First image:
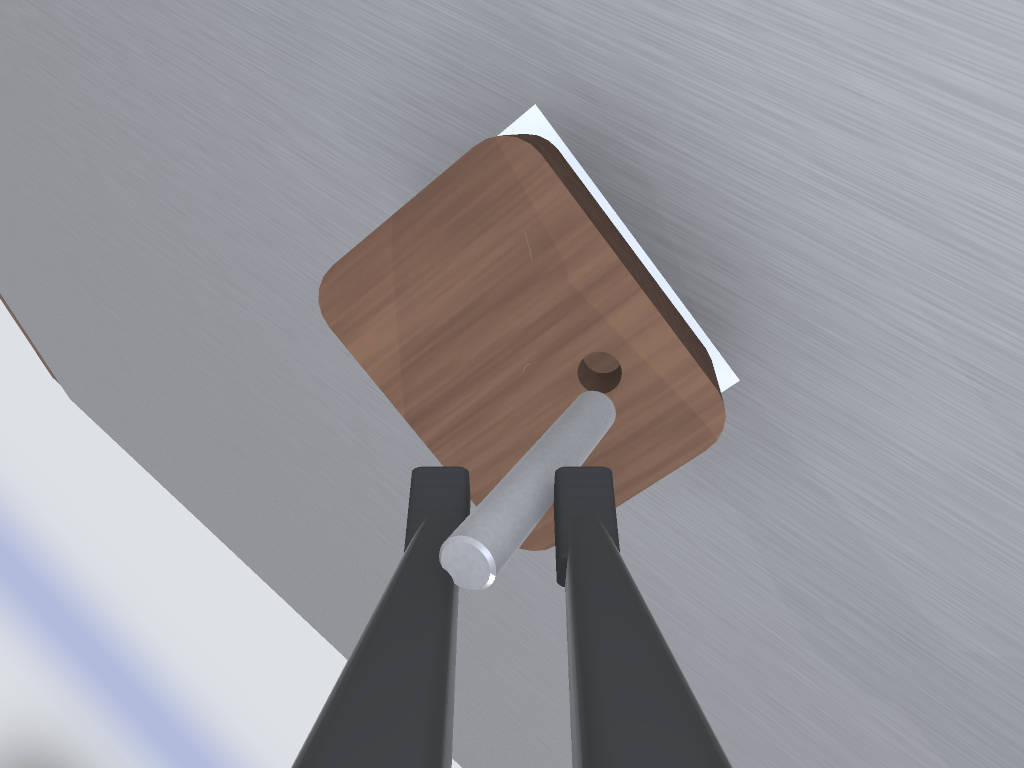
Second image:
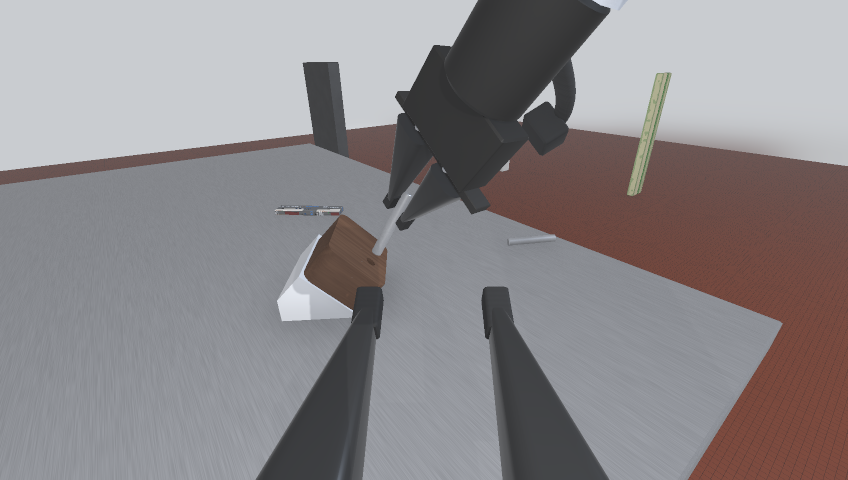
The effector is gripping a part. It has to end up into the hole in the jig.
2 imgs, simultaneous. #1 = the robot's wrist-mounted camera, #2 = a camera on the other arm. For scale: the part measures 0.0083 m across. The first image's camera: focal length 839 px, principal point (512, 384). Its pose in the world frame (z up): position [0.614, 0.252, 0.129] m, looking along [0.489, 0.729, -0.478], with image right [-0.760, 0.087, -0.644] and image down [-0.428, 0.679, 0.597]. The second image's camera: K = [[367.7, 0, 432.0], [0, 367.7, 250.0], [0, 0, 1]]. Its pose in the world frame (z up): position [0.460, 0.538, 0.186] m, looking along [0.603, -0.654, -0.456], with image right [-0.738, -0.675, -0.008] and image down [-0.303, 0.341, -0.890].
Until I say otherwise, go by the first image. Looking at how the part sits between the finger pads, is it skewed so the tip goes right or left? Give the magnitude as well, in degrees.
Right, 23°
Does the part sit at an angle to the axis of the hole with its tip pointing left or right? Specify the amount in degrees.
Right, 13°
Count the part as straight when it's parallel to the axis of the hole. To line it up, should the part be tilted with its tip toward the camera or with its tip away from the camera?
Tilt it 6° with its tip away from the camera.
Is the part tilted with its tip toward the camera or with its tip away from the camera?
It's tilted 6° with its tip toward the camera.
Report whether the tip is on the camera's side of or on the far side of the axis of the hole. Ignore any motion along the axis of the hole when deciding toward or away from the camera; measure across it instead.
Far side
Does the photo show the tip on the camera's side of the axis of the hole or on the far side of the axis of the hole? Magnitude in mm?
Far side, 4.3 mm
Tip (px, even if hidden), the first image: (595, 410)
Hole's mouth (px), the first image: (599, 372)
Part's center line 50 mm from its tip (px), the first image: (486, 540)
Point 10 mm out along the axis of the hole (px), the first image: (596, 387)
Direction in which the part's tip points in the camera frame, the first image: [0.38, -0.33, 0.86]
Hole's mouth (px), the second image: (370, 261)
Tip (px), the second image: (376, 253)
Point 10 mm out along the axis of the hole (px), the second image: (378, 253)
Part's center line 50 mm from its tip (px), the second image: (404, 200)
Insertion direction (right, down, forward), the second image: [-0.69, 0.67, 0.28]
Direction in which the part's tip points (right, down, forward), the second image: [-0.49, 0.83, 0.27]
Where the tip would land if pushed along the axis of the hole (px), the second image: (367, 261)
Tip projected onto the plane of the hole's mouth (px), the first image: (598, 393)
